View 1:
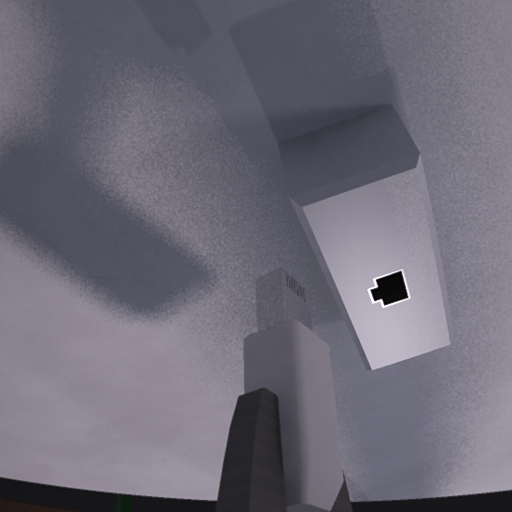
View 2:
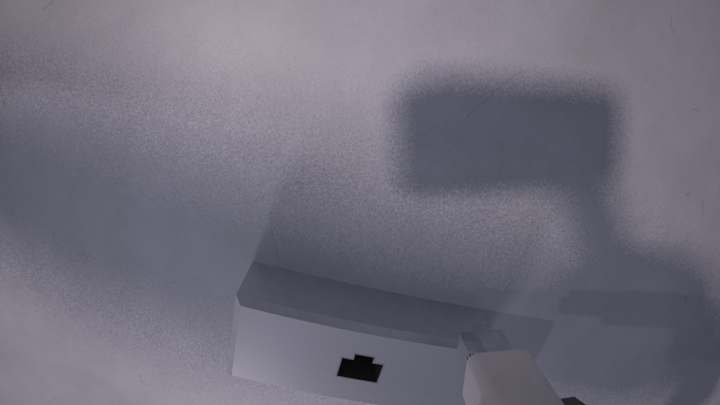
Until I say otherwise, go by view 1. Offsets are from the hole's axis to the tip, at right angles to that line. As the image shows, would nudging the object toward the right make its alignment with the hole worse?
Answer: No
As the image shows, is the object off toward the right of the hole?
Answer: No
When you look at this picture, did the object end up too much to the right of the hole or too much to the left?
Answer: left
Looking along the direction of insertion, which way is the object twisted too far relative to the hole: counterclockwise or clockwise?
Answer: counterclockwise
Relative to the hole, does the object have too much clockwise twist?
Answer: No.
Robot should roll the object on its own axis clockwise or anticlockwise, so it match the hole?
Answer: clockwise
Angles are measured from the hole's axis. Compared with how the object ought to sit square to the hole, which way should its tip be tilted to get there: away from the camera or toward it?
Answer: Away from the camera
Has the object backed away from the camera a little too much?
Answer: No
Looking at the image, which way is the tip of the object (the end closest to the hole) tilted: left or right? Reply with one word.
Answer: right
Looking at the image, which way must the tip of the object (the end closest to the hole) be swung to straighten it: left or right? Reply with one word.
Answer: left
